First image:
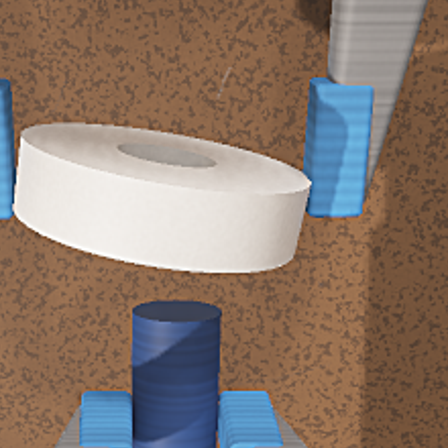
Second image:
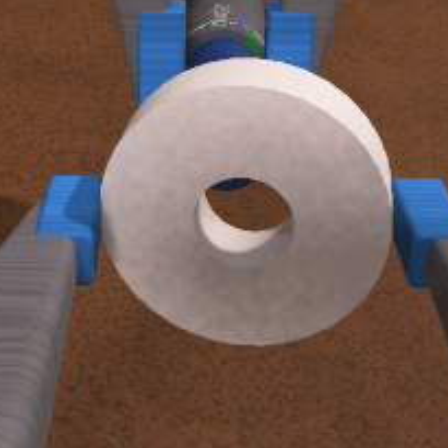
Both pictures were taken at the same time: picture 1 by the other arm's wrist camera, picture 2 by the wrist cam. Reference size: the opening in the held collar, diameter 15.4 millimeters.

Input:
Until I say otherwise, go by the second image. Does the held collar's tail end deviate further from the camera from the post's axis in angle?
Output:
no
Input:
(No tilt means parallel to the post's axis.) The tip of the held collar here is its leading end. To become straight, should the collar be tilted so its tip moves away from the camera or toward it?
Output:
It should be tilted so its tip moves toward the camera.
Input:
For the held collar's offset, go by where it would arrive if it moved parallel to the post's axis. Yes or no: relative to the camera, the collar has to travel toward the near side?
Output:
No
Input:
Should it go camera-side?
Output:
No.
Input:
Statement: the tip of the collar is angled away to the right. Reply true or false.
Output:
true
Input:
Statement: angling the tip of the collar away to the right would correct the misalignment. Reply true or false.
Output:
false
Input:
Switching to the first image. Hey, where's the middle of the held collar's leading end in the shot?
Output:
(154, 227)
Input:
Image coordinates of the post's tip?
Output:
(176, 310)
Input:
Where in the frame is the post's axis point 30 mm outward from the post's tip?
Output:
(180, 119)
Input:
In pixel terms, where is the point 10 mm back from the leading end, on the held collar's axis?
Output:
(165, 163)
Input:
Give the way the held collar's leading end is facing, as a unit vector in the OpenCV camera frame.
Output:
[-0.15, 0.90, 0.41]
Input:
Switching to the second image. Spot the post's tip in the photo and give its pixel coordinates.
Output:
(225, 154)
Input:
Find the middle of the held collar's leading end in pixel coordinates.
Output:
(251, 189)
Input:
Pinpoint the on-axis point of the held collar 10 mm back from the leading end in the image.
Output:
(244, 219)
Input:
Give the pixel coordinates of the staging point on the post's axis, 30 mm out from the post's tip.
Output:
(229, 257)
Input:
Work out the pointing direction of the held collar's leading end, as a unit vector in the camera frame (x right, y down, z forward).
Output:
[0.13, -0.45, 0.88]
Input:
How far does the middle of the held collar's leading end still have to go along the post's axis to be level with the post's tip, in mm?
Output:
13.8 mm
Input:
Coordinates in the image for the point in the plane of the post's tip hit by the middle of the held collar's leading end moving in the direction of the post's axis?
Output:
(248, 146)
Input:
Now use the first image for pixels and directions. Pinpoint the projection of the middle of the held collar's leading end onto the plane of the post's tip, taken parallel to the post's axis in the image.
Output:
(153, 313)
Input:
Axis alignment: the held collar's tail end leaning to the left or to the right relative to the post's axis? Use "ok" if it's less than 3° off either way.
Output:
right
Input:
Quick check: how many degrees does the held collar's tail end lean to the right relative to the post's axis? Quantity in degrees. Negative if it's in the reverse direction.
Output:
9
